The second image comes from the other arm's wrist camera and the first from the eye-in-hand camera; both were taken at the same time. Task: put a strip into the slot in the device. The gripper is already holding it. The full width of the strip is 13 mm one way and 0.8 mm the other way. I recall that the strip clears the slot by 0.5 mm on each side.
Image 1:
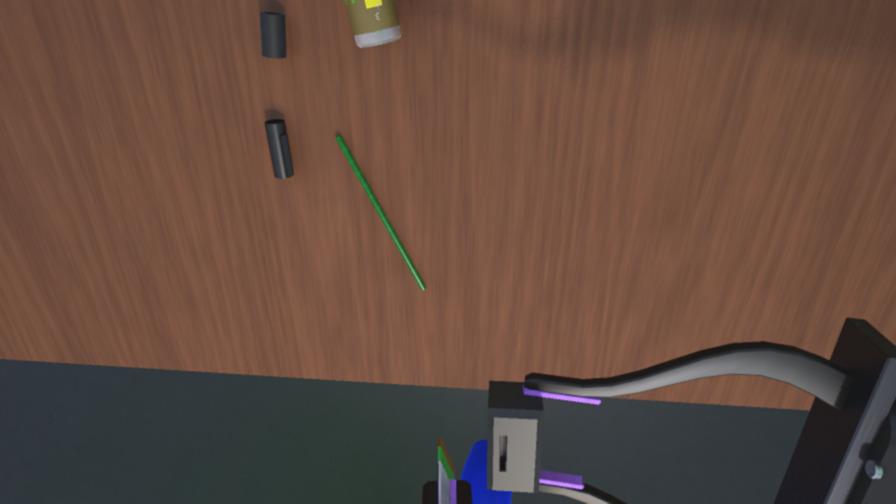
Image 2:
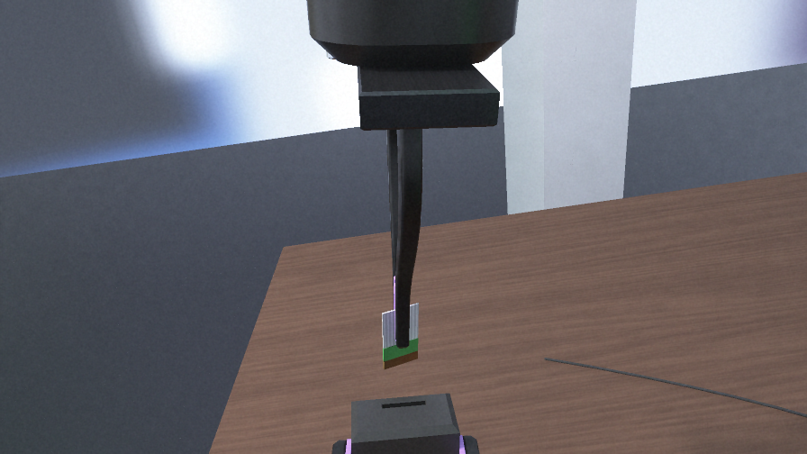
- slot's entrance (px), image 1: (503, 454)
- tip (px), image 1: (446, 453)
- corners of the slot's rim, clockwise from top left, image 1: (500, 436), (506, 436), (505, 471), (499, 471)
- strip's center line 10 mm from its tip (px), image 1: (446, 477)
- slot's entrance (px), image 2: (404, 403)
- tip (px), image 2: (400, 363)
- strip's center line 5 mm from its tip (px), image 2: (400, 353)
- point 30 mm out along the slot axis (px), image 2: (402, 326)
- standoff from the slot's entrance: 1.6 mm
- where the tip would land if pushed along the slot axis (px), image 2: (400, 367)
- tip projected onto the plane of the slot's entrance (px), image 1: (446, 449)

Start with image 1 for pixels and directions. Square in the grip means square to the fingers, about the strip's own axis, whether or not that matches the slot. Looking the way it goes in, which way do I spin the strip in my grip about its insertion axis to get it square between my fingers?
Clockwise

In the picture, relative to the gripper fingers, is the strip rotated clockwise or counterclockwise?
It's rotated counterclockwise.

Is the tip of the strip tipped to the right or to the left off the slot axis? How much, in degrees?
left, 7°

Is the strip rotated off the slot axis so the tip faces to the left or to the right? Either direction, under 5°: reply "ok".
left

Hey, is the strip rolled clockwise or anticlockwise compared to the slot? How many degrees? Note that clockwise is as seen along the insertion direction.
anticlockwise, 18°

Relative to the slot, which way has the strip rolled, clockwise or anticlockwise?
anticlockwise

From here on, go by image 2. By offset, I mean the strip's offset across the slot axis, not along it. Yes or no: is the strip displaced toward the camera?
No

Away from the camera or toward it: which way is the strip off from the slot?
away

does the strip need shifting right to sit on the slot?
yes

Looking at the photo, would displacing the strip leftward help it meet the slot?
No
